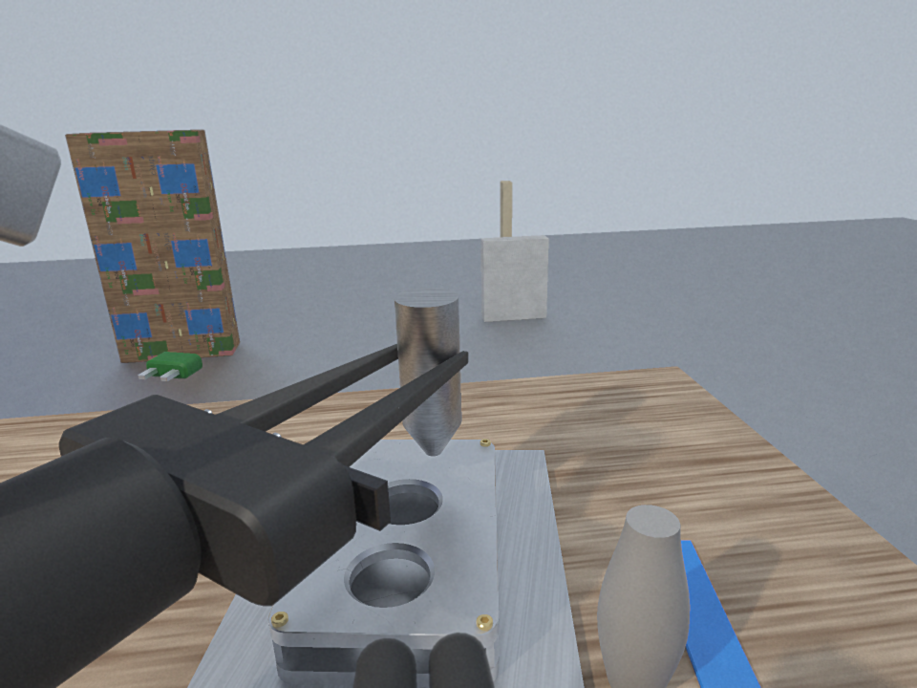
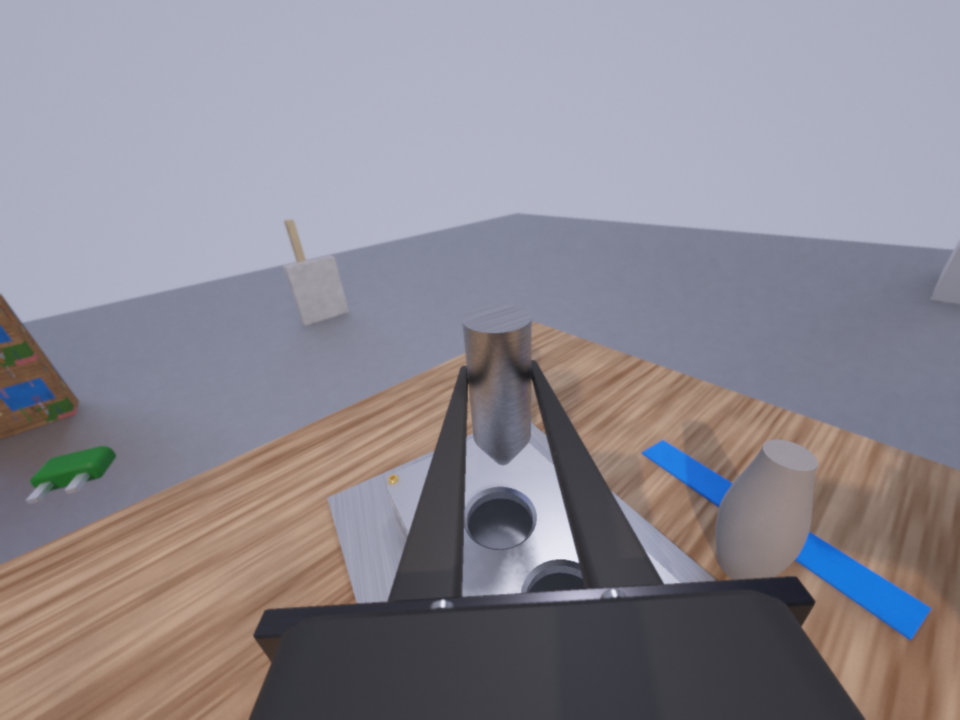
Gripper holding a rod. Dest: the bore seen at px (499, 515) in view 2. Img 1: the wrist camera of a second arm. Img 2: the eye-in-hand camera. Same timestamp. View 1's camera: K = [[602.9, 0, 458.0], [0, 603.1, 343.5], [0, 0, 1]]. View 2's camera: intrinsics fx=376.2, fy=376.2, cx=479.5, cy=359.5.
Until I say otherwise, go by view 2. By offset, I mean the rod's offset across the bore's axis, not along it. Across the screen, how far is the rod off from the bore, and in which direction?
3.9 mm to the right
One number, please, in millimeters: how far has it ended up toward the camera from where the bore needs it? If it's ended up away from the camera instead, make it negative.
-21.1 mm
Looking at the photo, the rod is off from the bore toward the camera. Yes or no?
No
